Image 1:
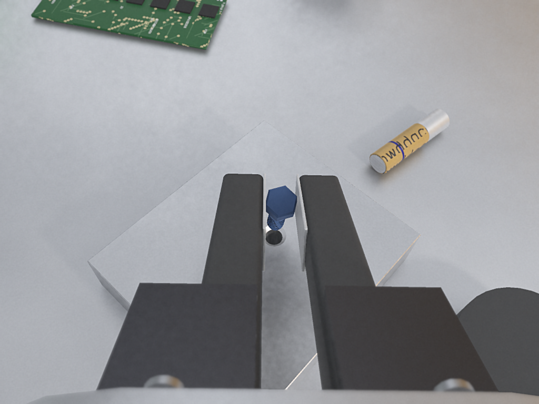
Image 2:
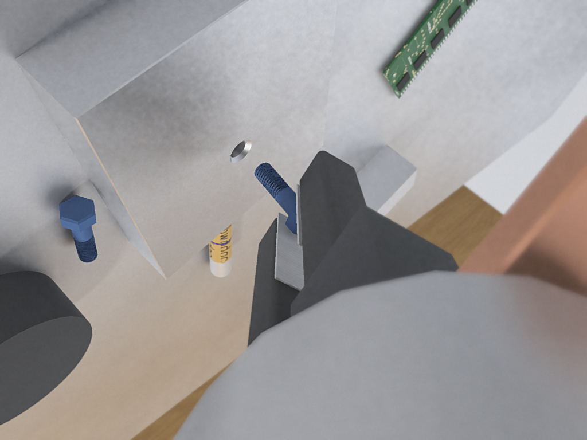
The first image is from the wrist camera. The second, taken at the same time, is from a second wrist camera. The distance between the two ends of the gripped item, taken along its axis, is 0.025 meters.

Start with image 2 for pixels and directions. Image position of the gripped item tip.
[262, 169]
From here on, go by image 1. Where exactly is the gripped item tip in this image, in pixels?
[275, 222]
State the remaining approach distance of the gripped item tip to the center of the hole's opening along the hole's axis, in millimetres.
9 mm
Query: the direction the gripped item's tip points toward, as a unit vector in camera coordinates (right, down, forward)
[-0.07, 0.30, 0.95]
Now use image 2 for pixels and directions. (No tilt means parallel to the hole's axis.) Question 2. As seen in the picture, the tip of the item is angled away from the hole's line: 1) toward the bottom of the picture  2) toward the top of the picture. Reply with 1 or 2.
2
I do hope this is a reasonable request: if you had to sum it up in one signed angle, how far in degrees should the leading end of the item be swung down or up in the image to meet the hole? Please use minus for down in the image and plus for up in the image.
-7°
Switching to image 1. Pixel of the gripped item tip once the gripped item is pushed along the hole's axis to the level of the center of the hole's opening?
[274, 235]
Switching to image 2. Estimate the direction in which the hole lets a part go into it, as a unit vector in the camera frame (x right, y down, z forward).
[-0.71, -0.63, 0.31]
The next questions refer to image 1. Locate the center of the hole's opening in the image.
[274, 235]
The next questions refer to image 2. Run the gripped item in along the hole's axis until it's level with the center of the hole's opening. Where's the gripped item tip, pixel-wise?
[240, 151]
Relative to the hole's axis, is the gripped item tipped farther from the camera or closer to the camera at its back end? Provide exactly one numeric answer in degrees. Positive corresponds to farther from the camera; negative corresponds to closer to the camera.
-13
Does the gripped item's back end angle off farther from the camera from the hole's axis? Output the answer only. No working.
No
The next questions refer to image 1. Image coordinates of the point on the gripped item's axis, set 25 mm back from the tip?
[281, 201]
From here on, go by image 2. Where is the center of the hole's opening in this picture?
[240, 151]
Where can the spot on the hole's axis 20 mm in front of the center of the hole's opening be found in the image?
[286, 191]
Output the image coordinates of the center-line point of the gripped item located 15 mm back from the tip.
[289, 201]
